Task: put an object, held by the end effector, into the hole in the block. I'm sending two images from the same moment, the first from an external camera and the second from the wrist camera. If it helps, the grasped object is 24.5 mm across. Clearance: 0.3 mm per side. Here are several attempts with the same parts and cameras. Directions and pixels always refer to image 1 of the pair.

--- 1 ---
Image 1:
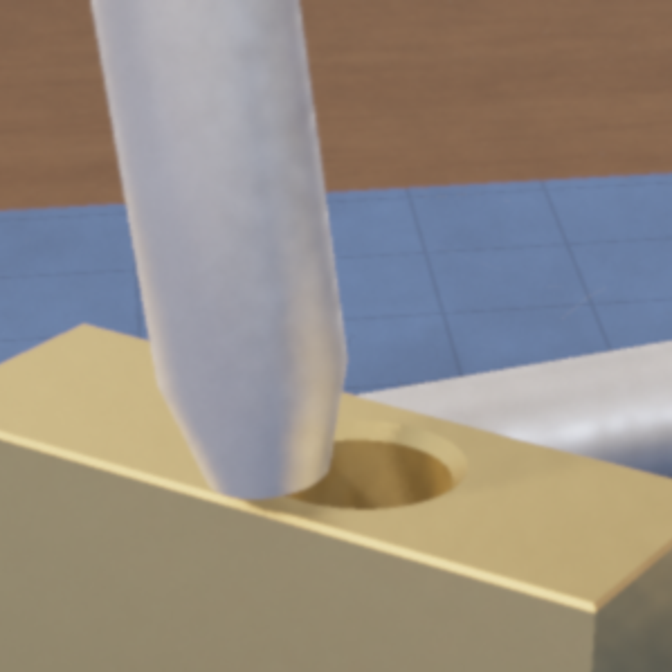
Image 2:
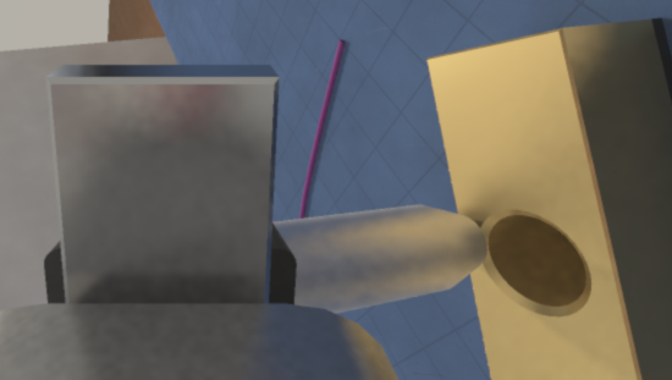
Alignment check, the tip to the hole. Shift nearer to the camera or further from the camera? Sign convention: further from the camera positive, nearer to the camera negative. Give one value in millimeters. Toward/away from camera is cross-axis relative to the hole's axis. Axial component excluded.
11
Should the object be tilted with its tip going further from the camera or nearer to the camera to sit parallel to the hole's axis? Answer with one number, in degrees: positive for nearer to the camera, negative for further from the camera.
-1
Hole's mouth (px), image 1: (360, 463)
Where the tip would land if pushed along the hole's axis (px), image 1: (268, 498)
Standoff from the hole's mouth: 4 mm

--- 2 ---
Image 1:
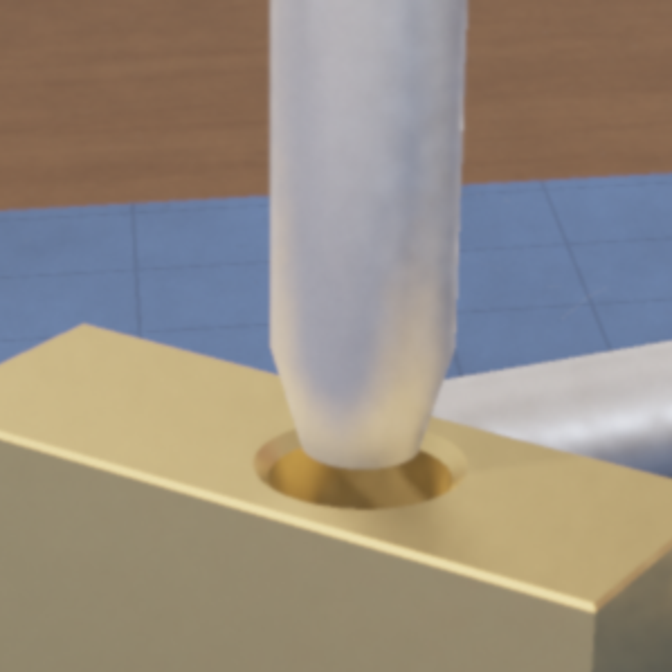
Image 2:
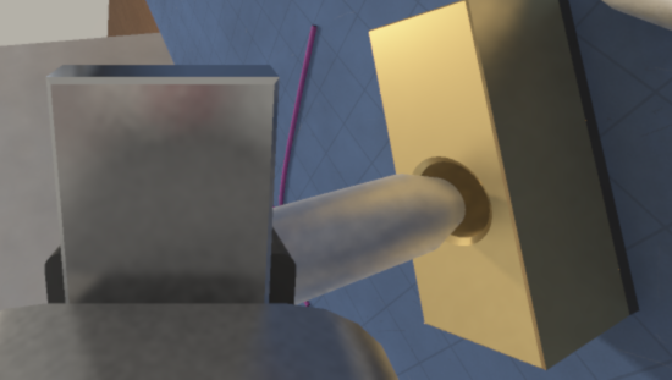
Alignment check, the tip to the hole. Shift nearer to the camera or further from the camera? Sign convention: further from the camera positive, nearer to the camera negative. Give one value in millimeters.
0
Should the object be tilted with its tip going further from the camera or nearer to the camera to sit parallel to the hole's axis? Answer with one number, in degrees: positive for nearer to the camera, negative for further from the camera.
0
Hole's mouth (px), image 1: (360, 463)
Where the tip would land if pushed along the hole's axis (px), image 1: (360, 463)
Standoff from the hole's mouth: 3 mm

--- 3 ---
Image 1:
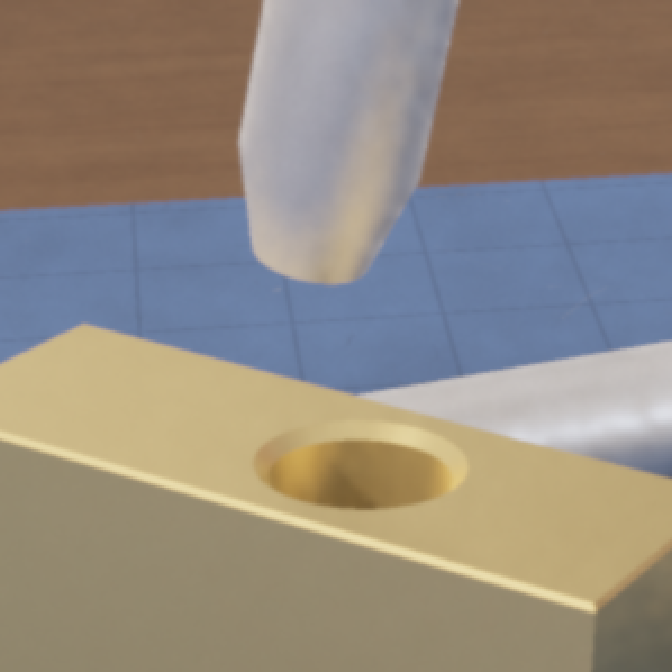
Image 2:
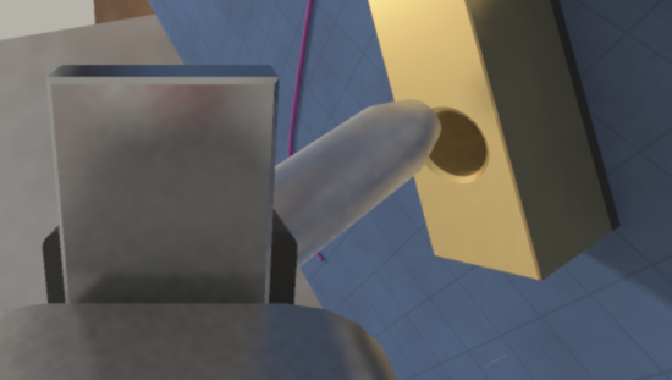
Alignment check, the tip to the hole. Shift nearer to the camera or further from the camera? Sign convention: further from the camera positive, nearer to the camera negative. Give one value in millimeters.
-16
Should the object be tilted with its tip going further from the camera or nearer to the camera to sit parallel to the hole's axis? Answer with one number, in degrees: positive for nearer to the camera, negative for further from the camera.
6
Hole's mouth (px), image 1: (360, 463)
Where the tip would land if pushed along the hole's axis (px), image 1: (309, 417)
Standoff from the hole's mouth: 24 mm

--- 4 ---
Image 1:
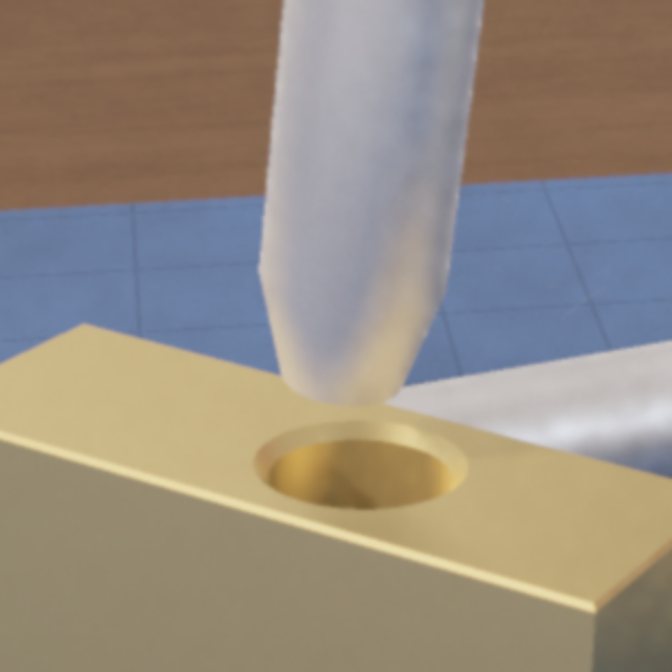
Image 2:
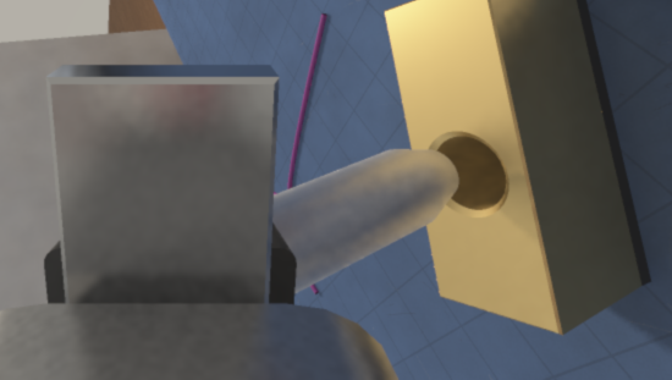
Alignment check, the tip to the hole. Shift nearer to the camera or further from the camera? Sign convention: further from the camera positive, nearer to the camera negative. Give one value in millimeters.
0
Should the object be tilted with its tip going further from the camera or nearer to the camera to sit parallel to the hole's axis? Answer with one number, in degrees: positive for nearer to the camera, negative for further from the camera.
3
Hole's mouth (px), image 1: (360, 463)
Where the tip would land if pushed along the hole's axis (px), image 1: (340, 461)
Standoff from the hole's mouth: 12 mm
